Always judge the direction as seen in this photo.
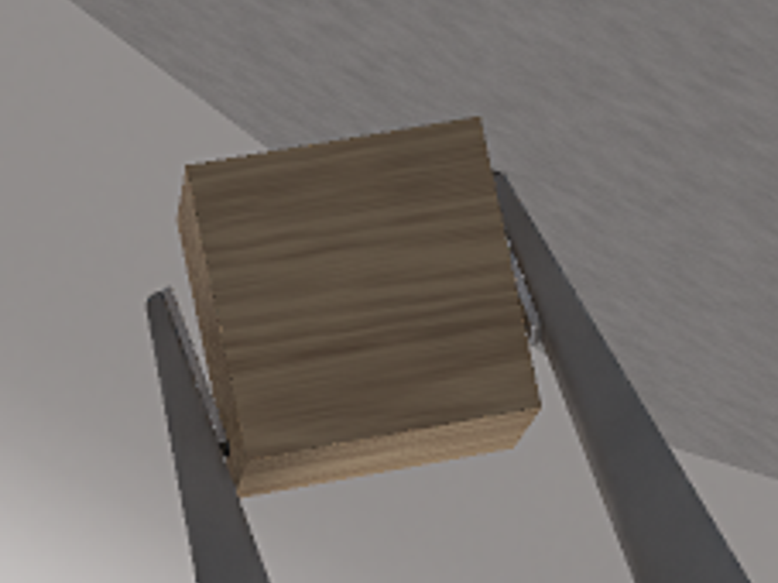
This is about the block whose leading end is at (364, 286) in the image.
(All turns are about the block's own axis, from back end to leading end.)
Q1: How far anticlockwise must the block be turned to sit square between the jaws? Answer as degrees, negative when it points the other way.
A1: 9
